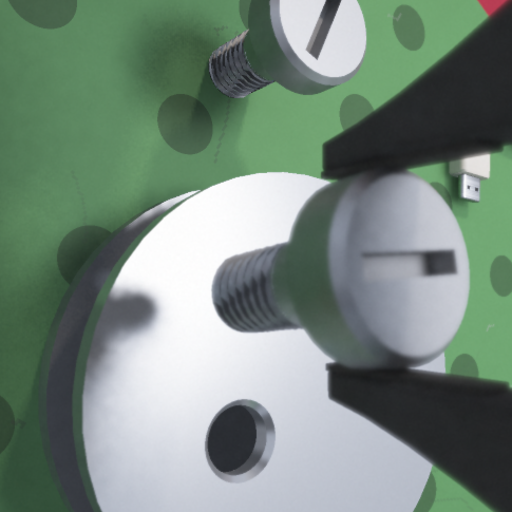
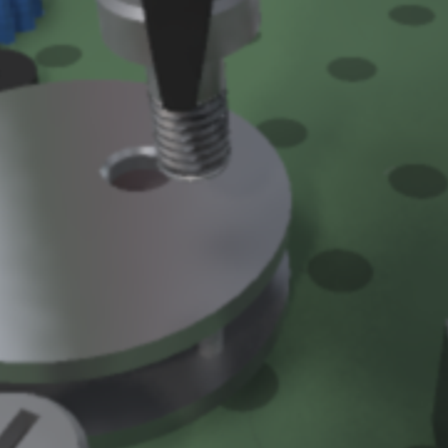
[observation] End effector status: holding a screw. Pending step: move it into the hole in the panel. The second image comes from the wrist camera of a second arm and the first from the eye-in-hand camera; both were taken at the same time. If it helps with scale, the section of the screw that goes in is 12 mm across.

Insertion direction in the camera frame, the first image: [-0.64, 0.06, 0.76]
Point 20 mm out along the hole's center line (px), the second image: (132, 77)
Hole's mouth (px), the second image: (139, 168)
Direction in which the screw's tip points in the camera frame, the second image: [0.09, 0.78, 0.62]

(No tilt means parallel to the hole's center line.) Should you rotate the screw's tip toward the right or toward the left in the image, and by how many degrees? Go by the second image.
Toward the left, 3°
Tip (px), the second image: (194, 159)

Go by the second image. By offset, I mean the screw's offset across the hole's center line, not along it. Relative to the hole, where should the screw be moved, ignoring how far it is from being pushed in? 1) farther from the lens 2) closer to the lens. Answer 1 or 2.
1
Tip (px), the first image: (243, 293)

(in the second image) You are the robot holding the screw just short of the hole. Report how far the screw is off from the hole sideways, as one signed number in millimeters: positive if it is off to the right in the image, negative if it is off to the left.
+9.5 mm

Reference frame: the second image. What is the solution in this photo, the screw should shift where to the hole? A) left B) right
A

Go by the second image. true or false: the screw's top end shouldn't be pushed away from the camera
false

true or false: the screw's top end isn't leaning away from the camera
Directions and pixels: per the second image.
true
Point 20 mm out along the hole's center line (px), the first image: (310, 457)
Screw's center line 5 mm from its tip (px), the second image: (191, 134)
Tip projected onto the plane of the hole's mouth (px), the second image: (198, 255)
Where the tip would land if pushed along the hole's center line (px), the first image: (180, 297)
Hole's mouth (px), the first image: (241, 440)

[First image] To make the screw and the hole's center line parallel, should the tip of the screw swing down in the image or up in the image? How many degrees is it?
Up, 4°

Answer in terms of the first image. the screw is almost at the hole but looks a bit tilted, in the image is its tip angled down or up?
its tip is angled down.
